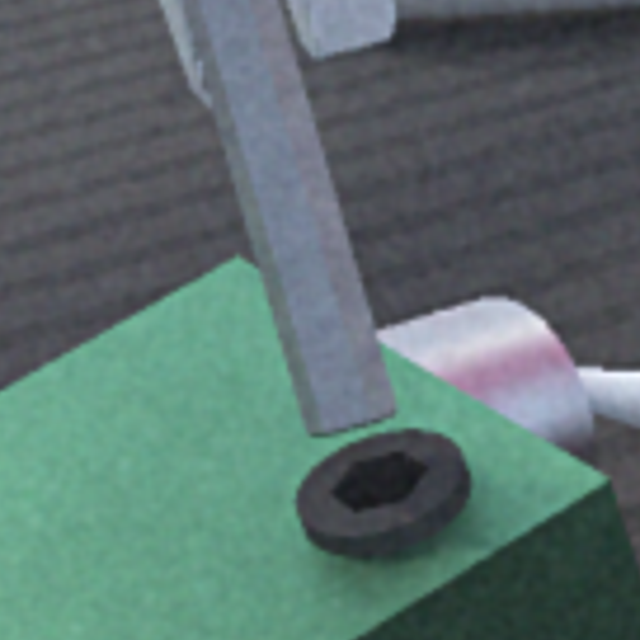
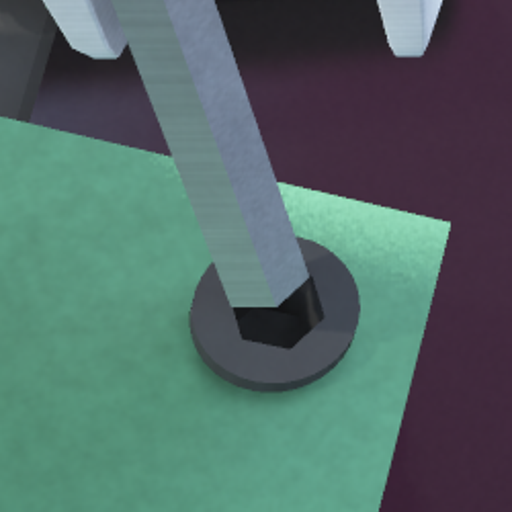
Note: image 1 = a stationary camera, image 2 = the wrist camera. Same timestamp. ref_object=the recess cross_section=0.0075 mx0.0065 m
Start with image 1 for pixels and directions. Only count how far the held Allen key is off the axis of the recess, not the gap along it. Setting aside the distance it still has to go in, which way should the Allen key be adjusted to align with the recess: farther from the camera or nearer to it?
Nearer
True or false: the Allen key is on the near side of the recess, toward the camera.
False
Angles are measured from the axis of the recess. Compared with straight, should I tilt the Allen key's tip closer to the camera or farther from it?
Farther from the camera.
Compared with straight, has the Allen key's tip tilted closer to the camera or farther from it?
Closer to the camera.
